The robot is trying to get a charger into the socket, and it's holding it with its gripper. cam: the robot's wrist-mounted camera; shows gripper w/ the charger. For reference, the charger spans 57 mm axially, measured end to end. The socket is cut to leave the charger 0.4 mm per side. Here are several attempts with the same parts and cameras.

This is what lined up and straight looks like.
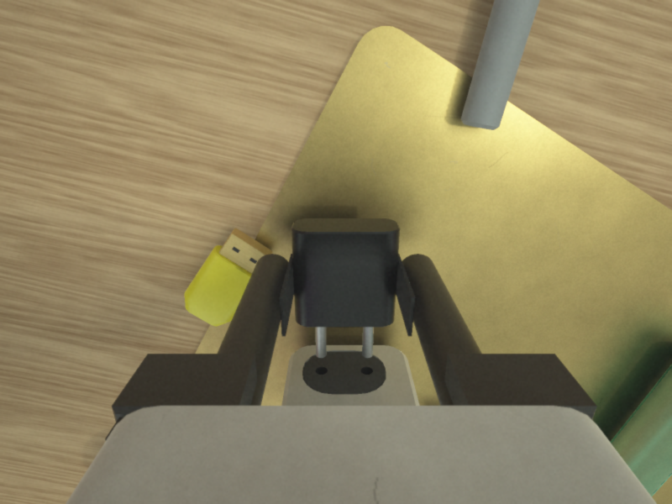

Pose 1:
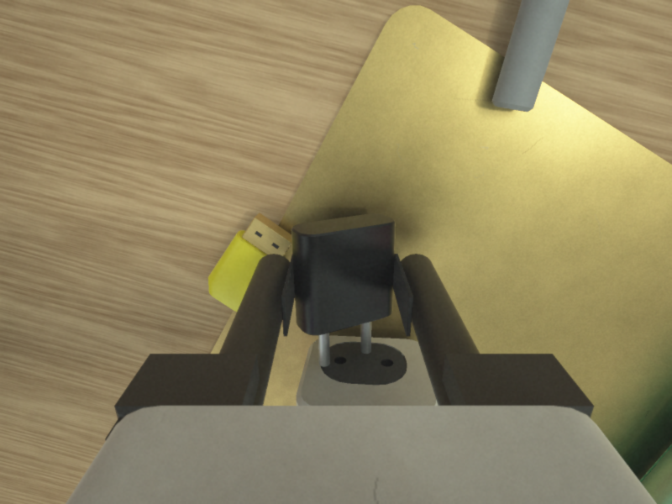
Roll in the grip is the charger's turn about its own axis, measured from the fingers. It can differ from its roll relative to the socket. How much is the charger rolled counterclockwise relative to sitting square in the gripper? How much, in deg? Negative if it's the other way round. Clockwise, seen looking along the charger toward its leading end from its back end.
26
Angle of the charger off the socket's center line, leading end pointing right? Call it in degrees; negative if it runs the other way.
1
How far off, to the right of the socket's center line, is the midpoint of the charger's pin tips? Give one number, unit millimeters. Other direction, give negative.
-7.2
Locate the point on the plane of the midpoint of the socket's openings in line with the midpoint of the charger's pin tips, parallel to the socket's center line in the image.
(345, 360)
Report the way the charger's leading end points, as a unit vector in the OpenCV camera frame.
[0.02, 0.94, 0.34]
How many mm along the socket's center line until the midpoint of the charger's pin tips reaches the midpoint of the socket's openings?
1.2 mm

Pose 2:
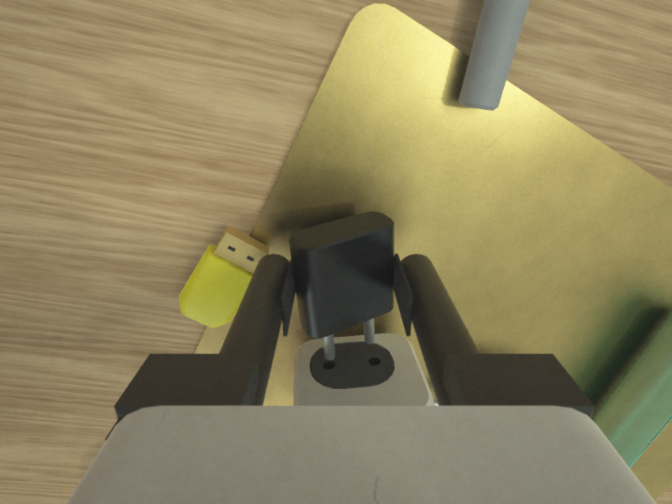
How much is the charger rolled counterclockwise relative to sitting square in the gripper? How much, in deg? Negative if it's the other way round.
27
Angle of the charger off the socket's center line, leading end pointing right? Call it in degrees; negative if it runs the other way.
2
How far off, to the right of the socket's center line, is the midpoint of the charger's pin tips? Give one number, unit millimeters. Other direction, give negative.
-0.5
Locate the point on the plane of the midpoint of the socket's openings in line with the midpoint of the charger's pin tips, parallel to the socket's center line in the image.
(350, 355)
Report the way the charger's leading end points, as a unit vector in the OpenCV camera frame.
[0.07, 0.87, 0.49]
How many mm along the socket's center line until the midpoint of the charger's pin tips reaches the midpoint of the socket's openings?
3.1 mm

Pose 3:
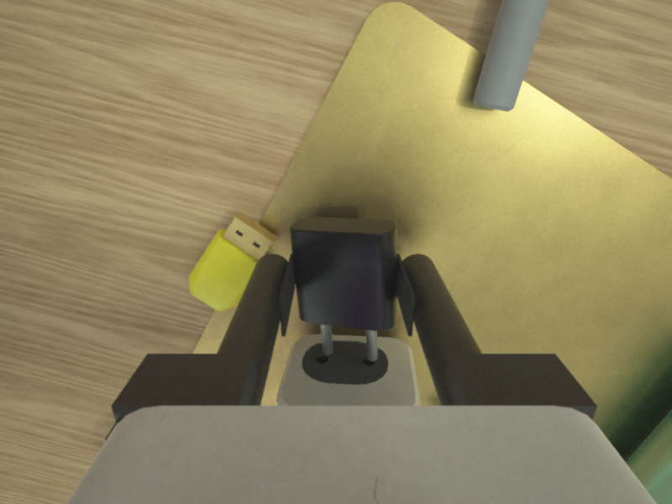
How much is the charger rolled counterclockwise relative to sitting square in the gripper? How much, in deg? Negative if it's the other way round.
-18
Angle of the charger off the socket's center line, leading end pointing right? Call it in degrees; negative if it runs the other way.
4
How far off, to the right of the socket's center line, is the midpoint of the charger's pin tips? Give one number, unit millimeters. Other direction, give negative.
1.9
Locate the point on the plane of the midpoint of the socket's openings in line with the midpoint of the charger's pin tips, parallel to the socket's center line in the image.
(349, 357)
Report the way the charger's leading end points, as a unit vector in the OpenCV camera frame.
[0.06, 0.92, 0.38]
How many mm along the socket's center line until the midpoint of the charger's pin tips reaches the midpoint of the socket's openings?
0.8 mm

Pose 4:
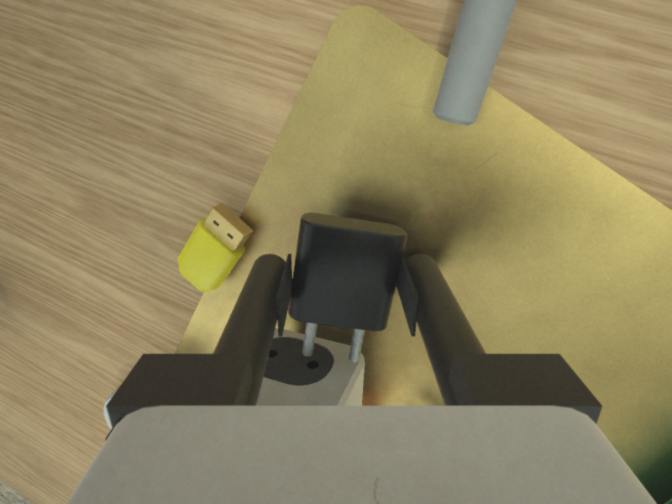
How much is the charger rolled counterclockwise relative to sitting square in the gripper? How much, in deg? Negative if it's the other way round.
0
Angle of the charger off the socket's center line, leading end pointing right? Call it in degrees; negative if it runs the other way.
-8
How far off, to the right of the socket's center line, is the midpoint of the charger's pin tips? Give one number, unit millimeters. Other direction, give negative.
15.9
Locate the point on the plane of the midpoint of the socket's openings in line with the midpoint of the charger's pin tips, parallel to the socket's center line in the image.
(330, 364)
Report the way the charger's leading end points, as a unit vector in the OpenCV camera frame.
[-0.16, 0.93, 0.33]
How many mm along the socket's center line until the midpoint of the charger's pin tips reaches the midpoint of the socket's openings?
3.6 mm

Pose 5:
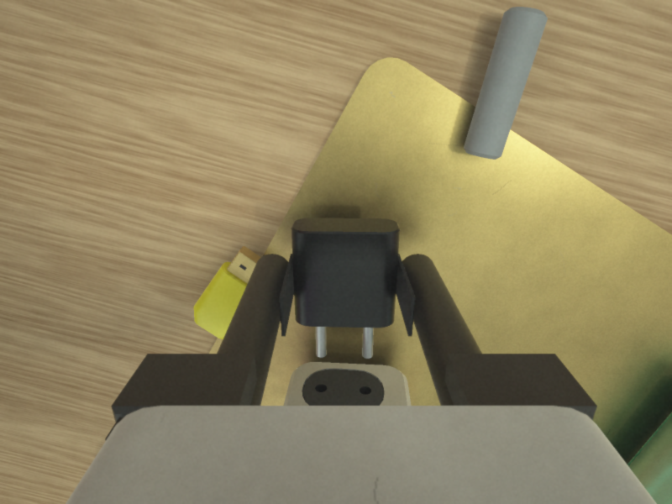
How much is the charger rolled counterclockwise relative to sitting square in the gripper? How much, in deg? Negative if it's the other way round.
-2
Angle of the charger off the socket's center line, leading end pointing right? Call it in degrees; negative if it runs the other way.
0
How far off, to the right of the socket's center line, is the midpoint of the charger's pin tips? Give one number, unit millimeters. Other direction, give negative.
0.2
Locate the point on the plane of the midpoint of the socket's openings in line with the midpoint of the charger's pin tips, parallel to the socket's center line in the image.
(343, 389)
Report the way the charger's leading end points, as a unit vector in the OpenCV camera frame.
[0.00, 0.92, 0.38]
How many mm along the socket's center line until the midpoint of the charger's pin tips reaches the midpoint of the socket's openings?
17.2 mm

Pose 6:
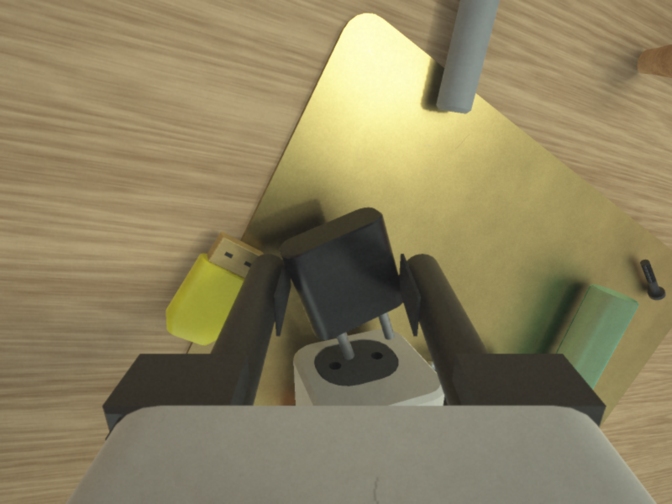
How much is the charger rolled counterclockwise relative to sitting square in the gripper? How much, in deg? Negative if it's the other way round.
20
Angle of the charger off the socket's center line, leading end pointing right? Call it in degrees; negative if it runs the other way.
16
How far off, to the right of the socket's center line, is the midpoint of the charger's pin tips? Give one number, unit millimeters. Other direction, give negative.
5.5
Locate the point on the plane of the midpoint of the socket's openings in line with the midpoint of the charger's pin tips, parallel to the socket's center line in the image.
(369, 355)
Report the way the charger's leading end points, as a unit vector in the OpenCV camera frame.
[0.29, 0.84, 0.47]
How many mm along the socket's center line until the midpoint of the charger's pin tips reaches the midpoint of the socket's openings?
4.4 mm

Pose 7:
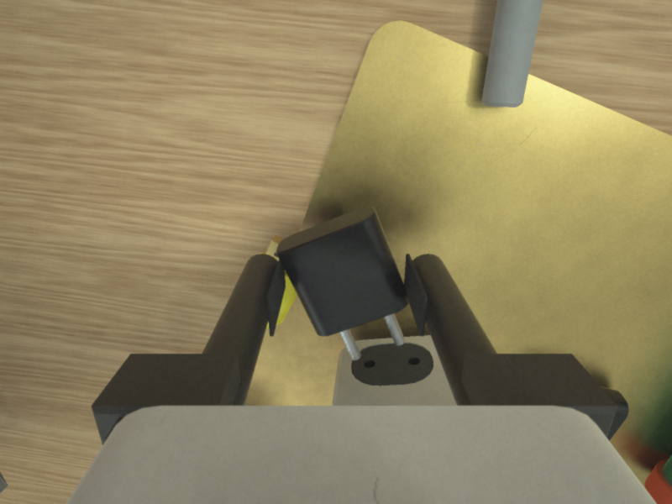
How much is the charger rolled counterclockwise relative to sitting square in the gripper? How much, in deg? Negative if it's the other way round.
0
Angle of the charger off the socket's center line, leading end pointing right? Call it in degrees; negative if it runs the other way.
14
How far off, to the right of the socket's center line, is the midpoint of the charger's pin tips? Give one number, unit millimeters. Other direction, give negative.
-4.8
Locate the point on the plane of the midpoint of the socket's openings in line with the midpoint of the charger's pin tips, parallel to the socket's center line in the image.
(381, 370)
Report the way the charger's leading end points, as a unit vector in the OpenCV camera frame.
[0.38, 0.86, 0.35]
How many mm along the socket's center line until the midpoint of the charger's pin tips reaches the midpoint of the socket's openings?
10.4 mm
